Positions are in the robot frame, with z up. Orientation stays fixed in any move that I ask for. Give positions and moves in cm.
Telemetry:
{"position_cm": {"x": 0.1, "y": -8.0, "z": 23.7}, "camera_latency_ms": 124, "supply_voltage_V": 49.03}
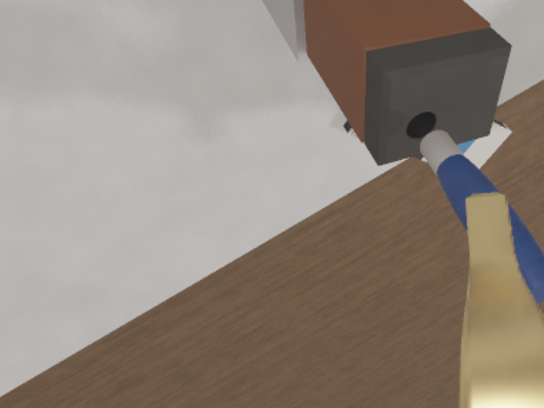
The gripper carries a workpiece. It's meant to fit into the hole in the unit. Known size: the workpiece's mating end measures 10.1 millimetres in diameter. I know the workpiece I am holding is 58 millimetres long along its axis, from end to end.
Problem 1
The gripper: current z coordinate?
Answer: 23.7
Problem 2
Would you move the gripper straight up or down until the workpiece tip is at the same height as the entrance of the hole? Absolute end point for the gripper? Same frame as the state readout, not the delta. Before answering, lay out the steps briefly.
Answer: Now at {"x": 0.1, "y": -8.0, "z": 23.7}
Move by {"x": 0.0, "y": 0.0, "z": -0.8}
x: 0.1 + 0.0 = 0.1
y: -8.0 + 0.0 = -8.0
z: 23.7 - 0.8 = 22.9
=> {"x": 0.1, "y": -8.0, "z": 22.9}
